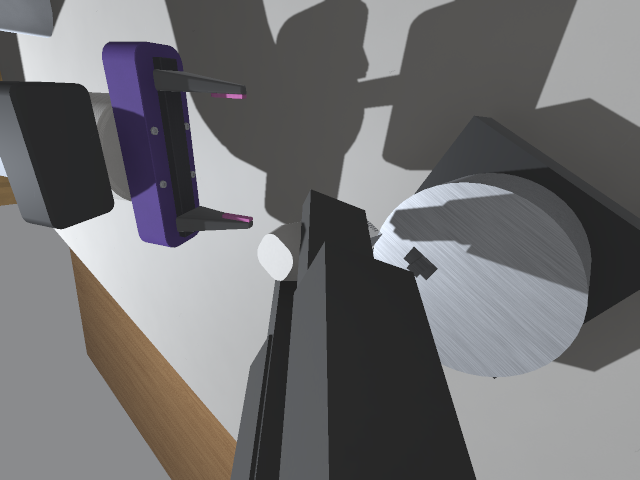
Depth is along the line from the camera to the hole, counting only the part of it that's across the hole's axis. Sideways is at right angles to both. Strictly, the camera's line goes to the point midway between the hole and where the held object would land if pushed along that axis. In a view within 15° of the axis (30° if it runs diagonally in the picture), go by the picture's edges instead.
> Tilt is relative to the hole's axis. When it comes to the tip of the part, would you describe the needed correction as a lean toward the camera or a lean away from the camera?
Toward
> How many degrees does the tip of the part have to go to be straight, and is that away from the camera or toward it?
6°, toward the camera
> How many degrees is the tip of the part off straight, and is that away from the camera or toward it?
6°, away from the camera
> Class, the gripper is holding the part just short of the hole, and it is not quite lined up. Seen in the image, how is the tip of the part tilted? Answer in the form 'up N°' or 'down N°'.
down 2°
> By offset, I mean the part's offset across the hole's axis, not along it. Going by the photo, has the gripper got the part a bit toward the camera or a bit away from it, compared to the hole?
A bit away from the camera, 7.8 mm.
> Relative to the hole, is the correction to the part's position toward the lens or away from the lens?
Toward the lens
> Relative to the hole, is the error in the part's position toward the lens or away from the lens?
Away from the lens
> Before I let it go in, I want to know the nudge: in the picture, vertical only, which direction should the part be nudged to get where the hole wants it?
Down
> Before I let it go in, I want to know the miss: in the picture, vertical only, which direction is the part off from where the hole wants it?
Up
